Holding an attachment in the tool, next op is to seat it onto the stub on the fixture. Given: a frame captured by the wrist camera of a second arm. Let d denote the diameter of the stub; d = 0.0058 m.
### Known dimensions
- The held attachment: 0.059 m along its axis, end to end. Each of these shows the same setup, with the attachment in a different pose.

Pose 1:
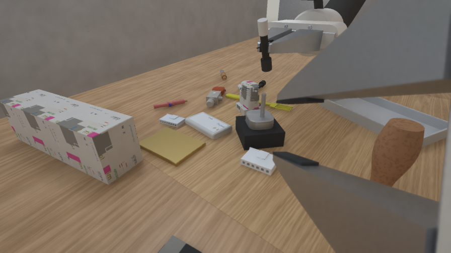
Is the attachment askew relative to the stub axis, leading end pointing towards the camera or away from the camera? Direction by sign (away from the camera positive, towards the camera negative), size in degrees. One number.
17
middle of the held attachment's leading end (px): x=266, y=69
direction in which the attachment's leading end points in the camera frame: [0.21, 0.69, 0.69]

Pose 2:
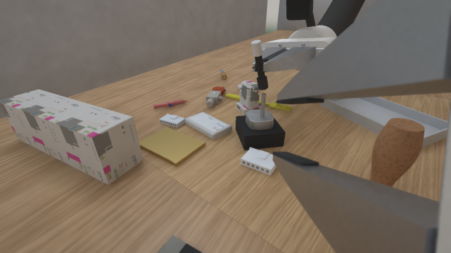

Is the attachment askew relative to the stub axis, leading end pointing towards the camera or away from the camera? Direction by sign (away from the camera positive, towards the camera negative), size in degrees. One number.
12
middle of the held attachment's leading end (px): x=263, y=87
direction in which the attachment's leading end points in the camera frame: [0.24, 0.75, 0.61]

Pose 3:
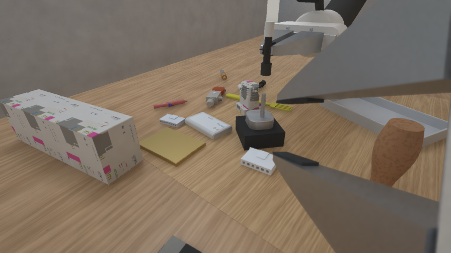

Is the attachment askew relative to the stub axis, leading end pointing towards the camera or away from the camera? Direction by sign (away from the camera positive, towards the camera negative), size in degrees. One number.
0
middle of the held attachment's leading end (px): x=265, y=74
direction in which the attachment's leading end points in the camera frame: [0.01, 0.87, 0.49]

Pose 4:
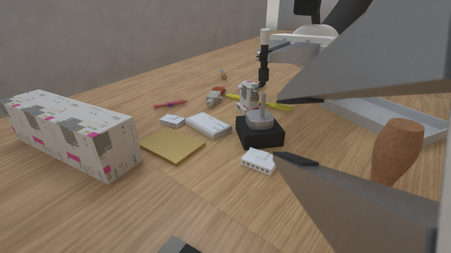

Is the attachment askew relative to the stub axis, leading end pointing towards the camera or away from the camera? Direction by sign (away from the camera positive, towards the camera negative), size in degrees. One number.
6
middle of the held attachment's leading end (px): x=263, y=80
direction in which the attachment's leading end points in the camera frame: [0.06, 0.82, 0.57]

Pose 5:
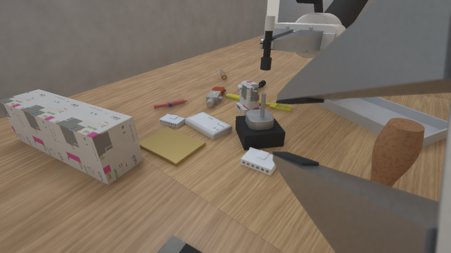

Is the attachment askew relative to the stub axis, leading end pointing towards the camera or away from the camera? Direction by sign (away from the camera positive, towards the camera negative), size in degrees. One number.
-3
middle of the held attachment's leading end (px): x=265, y=69
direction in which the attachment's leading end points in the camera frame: [-0.02, 0.89, 0.45]

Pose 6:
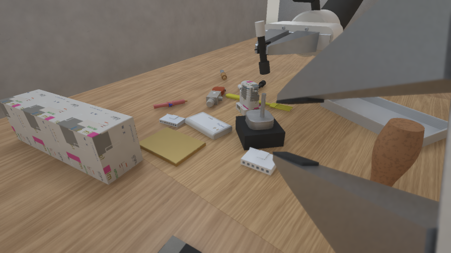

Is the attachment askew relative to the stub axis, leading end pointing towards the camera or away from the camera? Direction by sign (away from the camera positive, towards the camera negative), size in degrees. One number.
2
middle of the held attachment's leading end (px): x=265, y=73
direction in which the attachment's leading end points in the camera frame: [0.19, 0.85, 0.48]
